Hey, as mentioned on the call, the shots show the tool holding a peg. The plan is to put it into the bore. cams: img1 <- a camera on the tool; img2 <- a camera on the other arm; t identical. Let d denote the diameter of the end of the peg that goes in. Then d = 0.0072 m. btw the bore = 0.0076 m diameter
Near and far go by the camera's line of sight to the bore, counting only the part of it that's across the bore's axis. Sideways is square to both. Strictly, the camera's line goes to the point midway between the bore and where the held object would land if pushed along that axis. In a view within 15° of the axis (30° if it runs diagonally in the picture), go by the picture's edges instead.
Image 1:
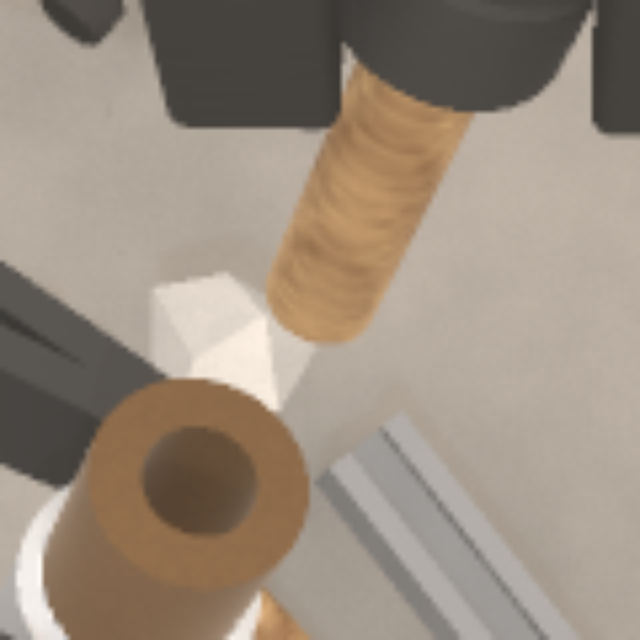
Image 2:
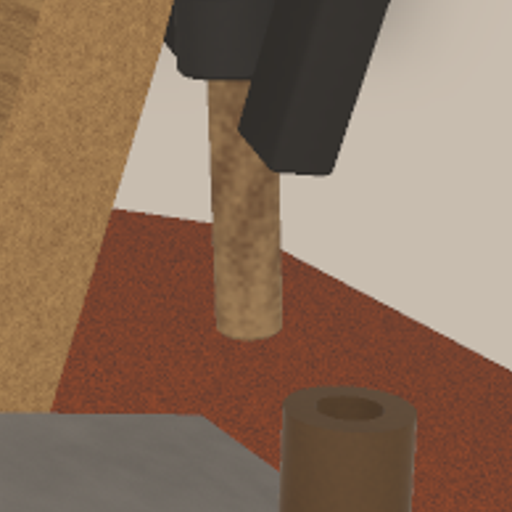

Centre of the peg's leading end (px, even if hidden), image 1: (318, 300)
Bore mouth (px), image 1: (200, 480)
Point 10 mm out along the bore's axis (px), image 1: (238, 415)
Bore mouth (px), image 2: (349, 407)
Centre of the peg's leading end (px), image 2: (249, 330)
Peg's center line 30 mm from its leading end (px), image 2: (241, 52)
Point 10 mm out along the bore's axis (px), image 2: (354, 318)
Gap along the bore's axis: 8 mm
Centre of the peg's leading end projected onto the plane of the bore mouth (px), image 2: (247, 401)
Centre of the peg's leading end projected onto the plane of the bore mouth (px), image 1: (285, 356)
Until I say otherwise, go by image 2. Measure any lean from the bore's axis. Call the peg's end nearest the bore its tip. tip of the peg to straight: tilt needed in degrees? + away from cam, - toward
-4°
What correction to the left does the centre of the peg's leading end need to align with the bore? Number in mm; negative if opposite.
-11
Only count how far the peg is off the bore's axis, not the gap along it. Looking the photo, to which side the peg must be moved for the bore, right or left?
Right
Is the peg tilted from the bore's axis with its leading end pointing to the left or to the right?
Right
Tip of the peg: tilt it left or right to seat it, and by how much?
Left by 3°
